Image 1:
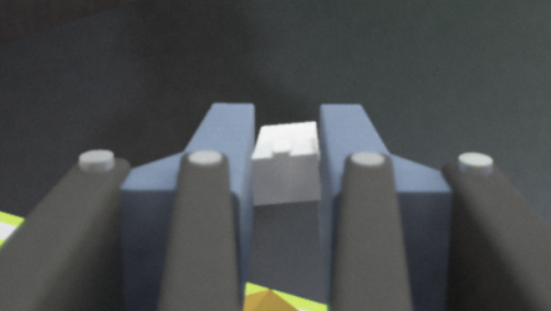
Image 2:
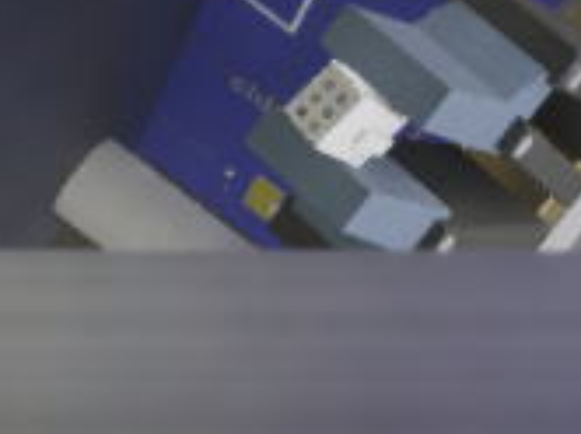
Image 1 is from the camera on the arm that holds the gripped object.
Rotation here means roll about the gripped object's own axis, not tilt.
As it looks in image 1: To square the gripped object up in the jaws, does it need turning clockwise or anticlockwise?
Clockwise
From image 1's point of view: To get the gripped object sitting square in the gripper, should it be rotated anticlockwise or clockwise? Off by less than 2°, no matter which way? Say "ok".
Clockwise
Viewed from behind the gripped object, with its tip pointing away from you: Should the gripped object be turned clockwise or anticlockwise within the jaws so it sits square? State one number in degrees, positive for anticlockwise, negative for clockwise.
-7
